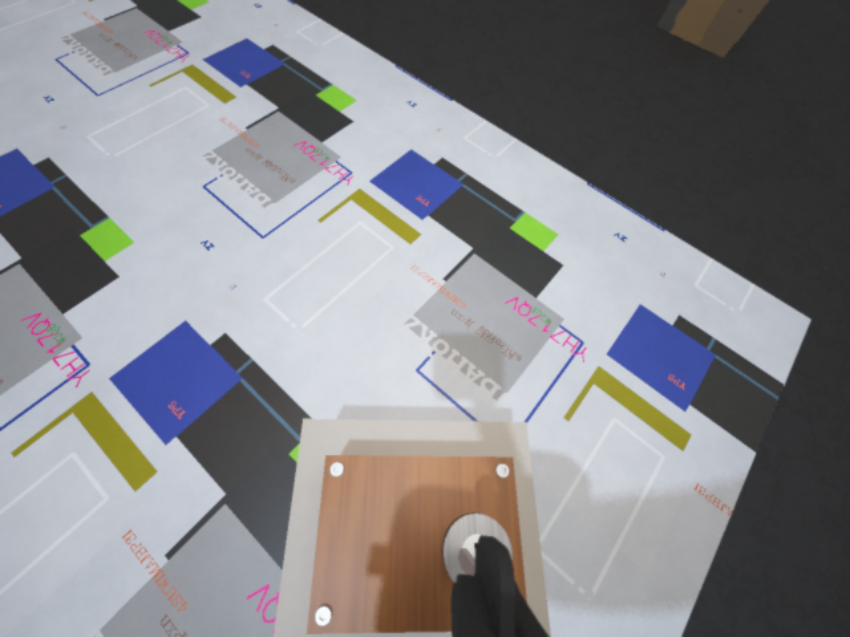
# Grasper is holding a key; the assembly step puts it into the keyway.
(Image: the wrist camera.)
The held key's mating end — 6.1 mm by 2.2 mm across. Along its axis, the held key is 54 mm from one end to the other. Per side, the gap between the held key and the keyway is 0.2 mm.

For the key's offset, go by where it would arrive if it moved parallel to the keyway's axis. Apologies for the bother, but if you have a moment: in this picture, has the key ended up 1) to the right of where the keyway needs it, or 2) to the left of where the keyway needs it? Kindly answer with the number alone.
2
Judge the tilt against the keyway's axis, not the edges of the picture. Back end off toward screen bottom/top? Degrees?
Toward screen bottom, 4°
